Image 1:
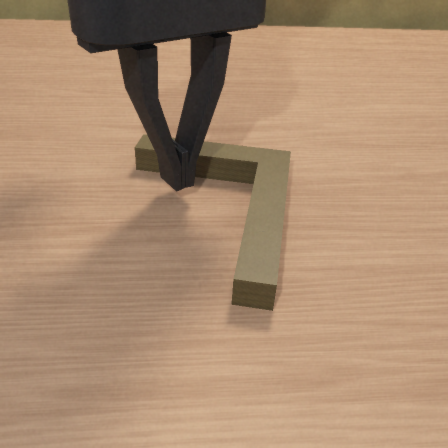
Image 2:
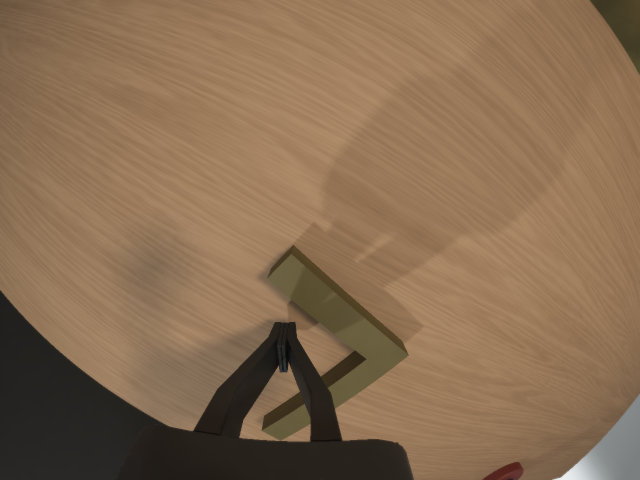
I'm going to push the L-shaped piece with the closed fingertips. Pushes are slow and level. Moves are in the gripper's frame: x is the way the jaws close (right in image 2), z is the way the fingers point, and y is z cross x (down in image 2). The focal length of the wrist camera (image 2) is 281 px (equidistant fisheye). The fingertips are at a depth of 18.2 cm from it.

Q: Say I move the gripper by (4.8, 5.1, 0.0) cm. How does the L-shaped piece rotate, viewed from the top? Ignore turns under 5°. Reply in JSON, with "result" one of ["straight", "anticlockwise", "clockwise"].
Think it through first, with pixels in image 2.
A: The push goes from (286, 335) to (352, 386).
In image 2, it goes mostly right.
The center of mass is at (329, 364).
The push's line passes through the center of mass.
Pushing right, through the center of mass, slides it with almost no turn.
Answer: {"result": "straight"}
